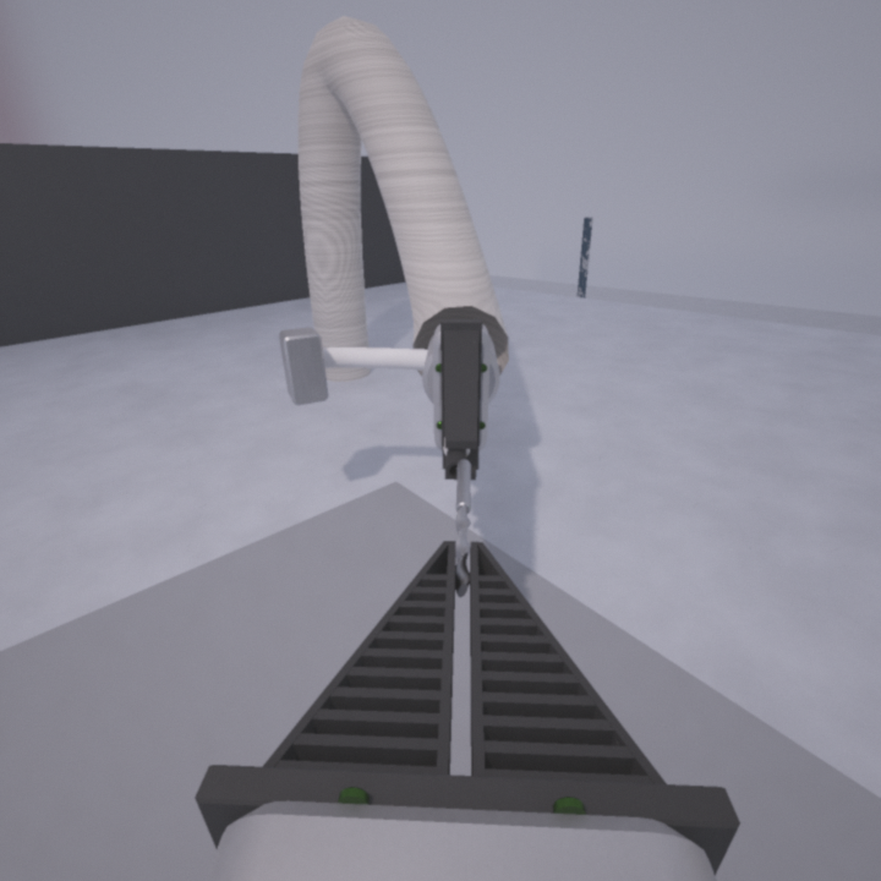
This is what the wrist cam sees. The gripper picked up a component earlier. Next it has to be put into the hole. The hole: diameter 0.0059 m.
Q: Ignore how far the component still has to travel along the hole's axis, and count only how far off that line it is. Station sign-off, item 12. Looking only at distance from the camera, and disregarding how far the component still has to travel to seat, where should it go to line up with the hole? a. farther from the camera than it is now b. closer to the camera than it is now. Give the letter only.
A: a

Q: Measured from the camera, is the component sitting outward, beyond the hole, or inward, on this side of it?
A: Inward

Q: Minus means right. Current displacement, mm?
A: -3.0 mm

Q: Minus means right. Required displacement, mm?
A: 3.0 mm
